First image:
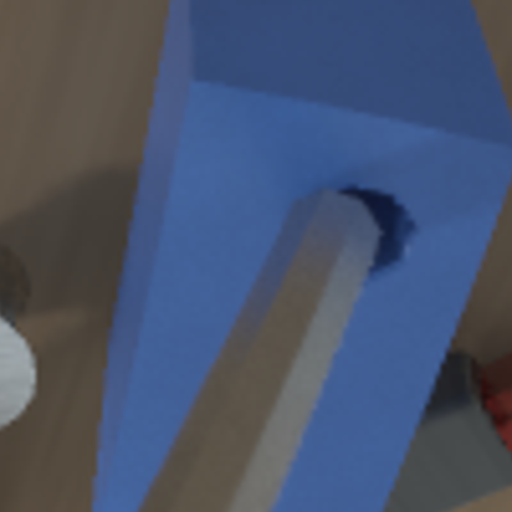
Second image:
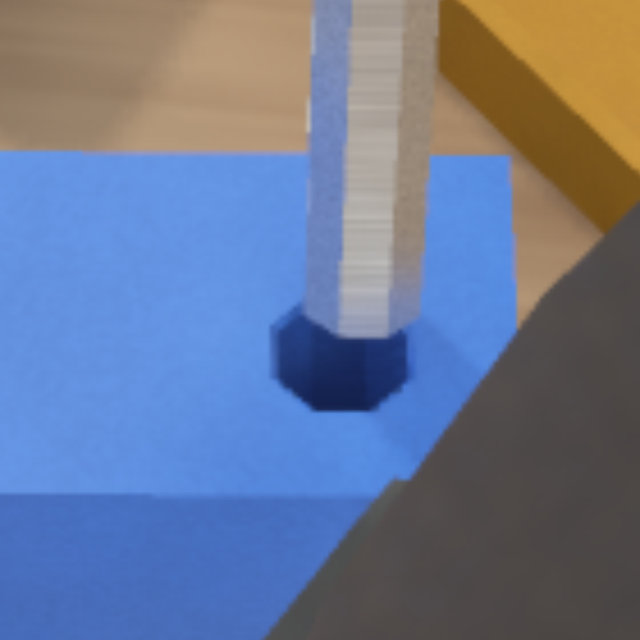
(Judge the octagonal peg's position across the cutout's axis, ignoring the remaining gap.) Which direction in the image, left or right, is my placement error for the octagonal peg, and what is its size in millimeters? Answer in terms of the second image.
Right, 1 mm

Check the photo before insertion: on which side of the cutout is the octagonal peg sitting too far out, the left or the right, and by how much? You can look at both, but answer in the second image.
The right, 1 mm

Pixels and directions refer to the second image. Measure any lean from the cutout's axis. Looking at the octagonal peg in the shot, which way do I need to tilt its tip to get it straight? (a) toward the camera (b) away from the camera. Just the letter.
b

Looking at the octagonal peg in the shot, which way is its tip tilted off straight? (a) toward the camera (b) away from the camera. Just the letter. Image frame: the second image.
a

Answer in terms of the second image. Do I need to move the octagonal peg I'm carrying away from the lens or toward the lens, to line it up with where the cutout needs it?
I need to move it toward the lens.

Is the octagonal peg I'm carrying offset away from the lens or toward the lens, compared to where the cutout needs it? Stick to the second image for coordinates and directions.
It's offset away from the lens.
